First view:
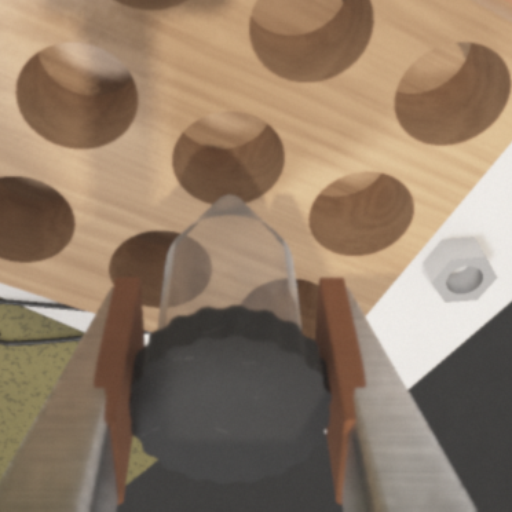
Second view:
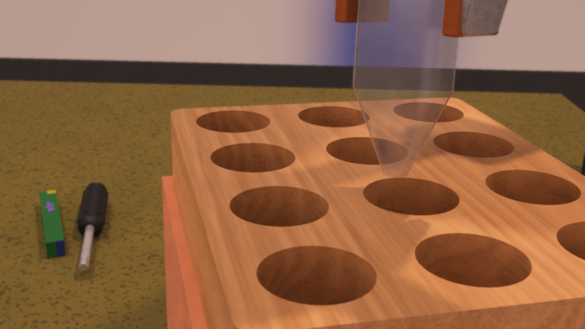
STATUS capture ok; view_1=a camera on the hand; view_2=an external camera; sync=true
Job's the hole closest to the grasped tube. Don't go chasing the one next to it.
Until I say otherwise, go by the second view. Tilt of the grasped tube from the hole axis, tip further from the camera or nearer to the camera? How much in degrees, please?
5° nearer

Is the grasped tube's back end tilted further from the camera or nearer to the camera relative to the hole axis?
Further

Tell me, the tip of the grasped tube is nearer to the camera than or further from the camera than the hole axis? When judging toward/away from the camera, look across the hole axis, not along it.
Nearer

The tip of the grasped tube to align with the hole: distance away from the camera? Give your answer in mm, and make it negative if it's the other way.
6.0

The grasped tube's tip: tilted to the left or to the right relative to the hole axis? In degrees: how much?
0°

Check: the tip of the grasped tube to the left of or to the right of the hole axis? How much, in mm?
5.1 mm left

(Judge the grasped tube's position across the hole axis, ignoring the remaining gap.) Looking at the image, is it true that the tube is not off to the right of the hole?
Yes

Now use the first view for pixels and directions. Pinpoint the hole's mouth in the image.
x=228, y=160

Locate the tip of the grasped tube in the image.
x=229, y=206

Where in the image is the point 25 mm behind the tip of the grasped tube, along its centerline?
x=229, y=269

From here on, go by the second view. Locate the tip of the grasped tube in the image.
x=395, y=174

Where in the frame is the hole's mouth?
x=410, y=195

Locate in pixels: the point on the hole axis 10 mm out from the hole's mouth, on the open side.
x=413, y=163

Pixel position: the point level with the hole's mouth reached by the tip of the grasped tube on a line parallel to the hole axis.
x=392, y=201

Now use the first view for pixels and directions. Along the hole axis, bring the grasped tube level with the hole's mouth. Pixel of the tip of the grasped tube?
x=227, y=186
